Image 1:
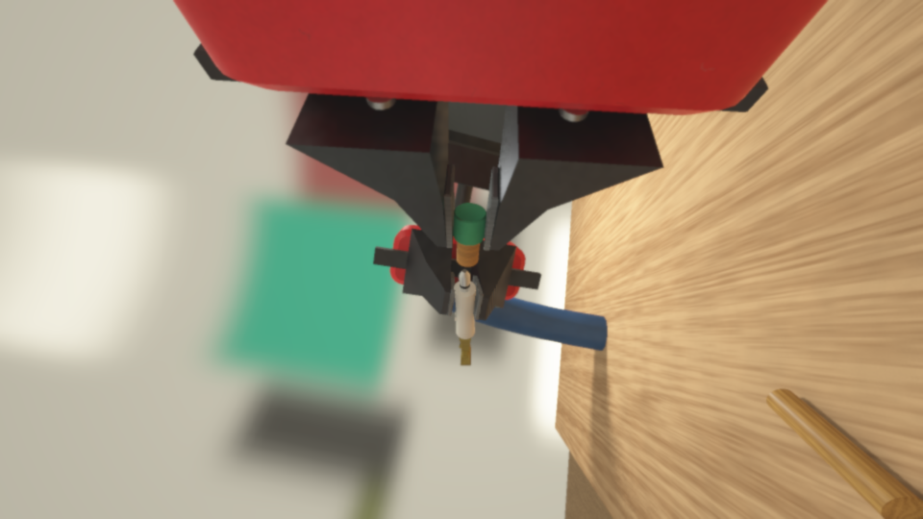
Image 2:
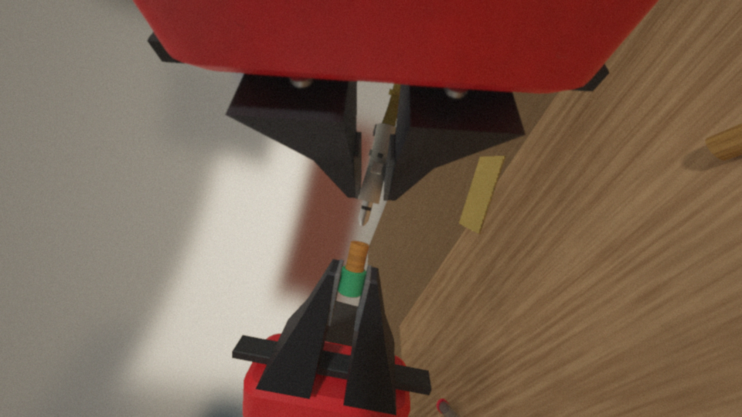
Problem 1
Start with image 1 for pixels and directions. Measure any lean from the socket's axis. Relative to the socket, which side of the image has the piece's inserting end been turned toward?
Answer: Left
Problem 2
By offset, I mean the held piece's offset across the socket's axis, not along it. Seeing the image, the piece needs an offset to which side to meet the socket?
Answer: The right
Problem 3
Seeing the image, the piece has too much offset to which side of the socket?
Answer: The left
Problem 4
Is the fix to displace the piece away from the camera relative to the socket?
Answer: No
